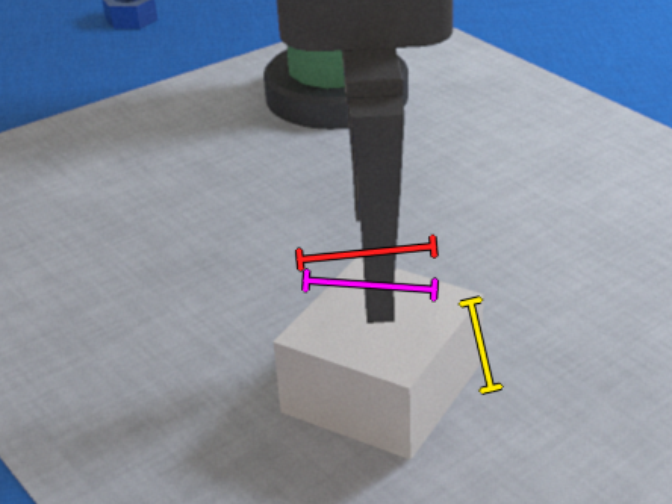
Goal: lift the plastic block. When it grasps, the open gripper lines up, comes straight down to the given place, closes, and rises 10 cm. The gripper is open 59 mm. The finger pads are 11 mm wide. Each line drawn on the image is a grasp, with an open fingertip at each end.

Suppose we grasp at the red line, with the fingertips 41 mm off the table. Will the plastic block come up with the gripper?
No
